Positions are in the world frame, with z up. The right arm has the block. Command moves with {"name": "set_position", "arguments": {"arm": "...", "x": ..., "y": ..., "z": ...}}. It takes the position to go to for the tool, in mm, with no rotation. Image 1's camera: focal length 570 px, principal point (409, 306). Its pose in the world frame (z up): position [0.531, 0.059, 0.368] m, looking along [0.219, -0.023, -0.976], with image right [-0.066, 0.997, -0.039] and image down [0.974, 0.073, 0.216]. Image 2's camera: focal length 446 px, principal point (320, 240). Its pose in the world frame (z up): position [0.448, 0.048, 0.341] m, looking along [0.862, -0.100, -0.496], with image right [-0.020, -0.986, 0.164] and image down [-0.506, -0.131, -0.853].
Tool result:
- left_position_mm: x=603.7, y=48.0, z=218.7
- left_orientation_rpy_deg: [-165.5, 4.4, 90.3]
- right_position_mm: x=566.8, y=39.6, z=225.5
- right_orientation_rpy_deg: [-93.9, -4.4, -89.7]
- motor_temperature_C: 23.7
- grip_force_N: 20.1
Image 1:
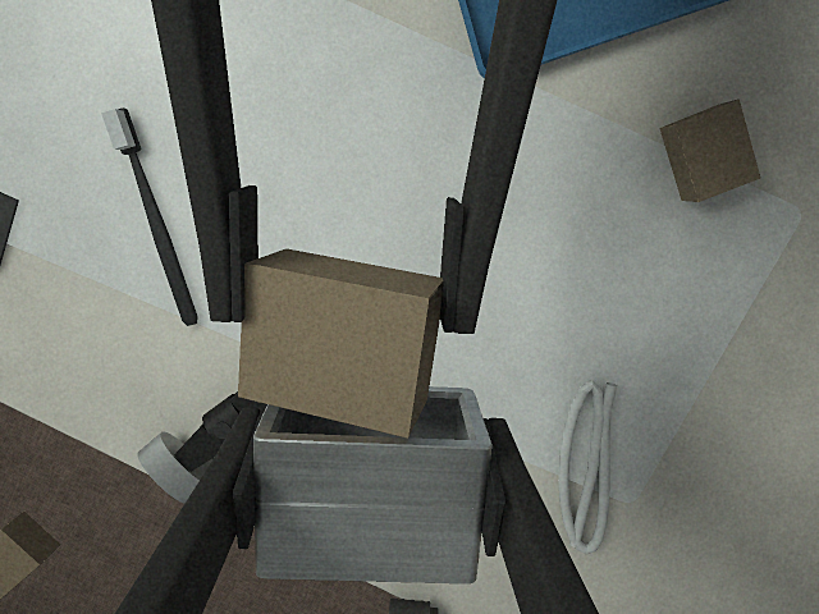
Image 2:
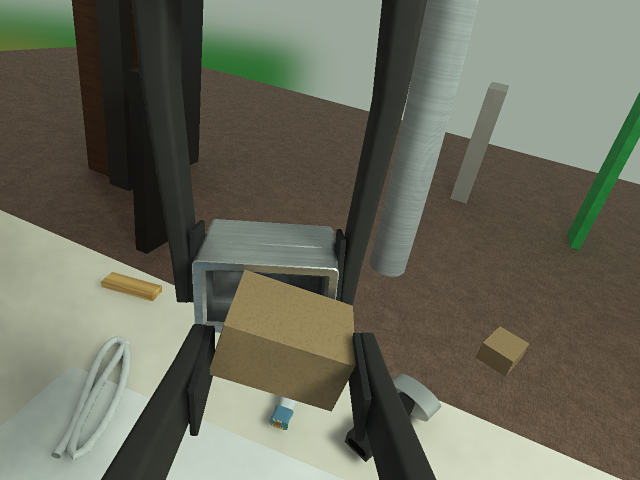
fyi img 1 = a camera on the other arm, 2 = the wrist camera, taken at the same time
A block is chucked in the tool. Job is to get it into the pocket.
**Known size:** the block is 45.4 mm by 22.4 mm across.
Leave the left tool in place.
{"name": "set_position", "arguments": {"arm": "left", "x": 603.7, "y": 48.0, "z": 218.7}}
